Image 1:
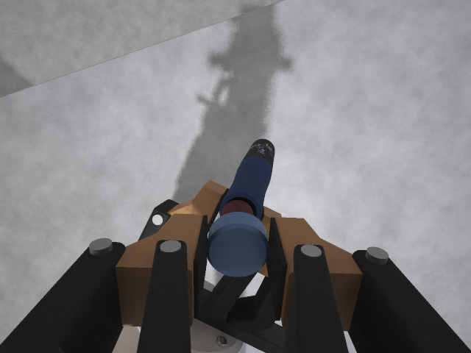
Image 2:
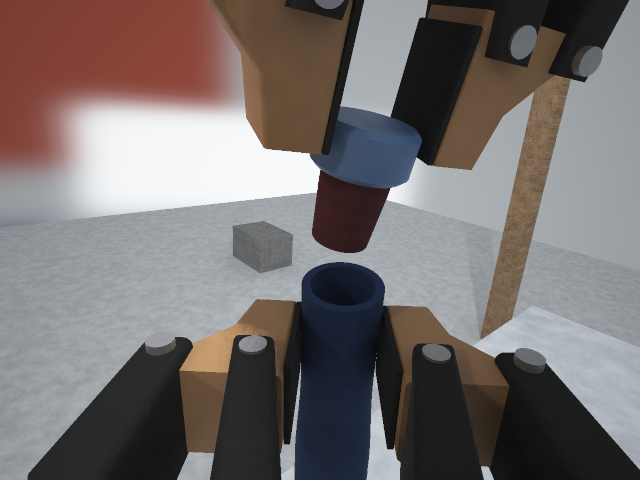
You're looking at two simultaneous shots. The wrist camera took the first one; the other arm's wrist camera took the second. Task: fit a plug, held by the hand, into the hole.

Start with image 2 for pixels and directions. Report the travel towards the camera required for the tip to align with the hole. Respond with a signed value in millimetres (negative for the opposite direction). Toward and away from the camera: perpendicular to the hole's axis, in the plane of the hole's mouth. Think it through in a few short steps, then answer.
Image 2: tip at [339, 237], hole at [343, 284]
Image 1: tip at [237, 214], hole at [240, 212]
Let g be the gap along the axis, d the offset away from image 2's camera, and s the offset to the right in image 2
s ≈ -1.3 mm
In image 2 it looks 9.4 mm out along the axis: 0.81 g + 0.58 d + 0.01 s = 9.4
In image 1 it looks 0.9 mm out along the axis: 0.42 g - 0.9 d + 0.13 s = 0.9
Solving: g = 9.3 mm, d = 3.2 mm
So: 3.2
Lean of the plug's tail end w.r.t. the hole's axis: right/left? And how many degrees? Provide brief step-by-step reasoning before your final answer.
Tip at [339, 237]
20 mm back along its center line: [365, 140]
If it were straight, that would be at [345, 138]
The difference has a component of 20.4 px right
At about 5.68 px/mm, that's 20.4 / 5.68 = 3.6 mm
Its tail end leans asin(3.6 / 20) = 10° that way, so its tip points left
So: right, 10°
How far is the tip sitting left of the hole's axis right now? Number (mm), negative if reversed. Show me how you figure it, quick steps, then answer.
Tip at [339, 237], hole at [343, 284]
Gap along the axis ≈ 9.2 mm
Pushed straight in, it lands at [337, 275]
Its miss has a component of 6.2 px left
Scale that way ≈ 4.79 px/mm
Offset = 6.2 / 4.79 = 1.3 mm
So: 1.3
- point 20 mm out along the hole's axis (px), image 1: [231, 236]
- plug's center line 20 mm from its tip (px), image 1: [237, 245]
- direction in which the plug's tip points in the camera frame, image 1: [-0.02, -0.34, 0.94]
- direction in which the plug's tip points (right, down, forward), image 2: [-0.21, 0.85, 0.47]
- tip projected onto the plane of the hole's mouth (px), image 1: [240, 204]
